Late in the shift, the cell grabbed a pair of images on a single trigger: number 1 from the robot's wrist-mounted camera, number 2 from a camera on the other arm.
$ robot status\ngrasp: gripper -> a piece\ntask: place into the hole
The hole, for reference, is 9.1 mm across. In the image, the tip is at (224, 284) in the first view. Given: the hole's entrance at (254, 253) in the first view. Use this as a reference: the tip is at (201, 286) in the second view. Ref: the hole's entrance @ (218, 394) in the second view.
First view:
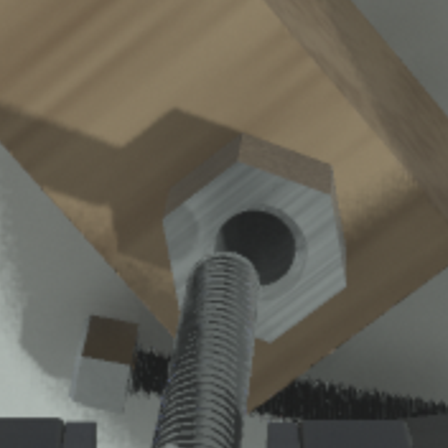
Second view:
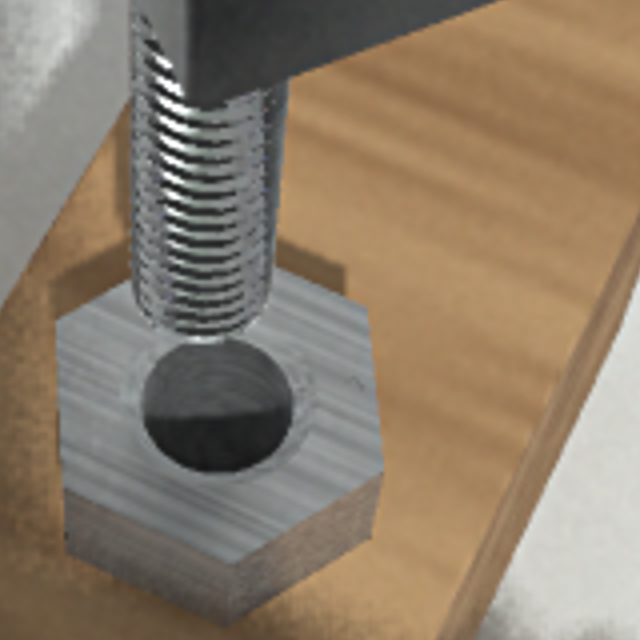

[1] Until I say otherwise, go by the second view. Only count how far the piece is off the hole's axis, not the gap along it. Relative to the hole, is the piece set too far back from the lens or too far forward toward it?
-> Too far back from the lens, 2.4 mm.

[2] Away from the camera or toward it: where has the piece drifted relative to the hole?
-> Away from it

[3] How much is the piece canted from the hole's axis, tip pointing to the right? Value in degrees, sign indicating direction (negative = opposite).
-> 0
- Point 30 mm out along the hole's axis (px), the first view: (239, 372)
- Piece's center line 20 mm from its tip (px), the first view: (210, 367)
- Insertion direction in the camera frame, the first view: [0.04, -0.26, 0.97]
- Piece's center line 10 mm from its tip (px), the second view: (205, 194)
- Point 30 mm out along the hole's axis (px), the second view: (235, 121)
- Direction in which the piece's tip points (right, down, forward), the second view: [-0.05, 0.47, 0.88]
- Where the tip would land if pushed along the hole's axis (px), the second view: (198, 357)
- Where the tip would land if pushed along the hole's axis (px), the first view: (229, 253)
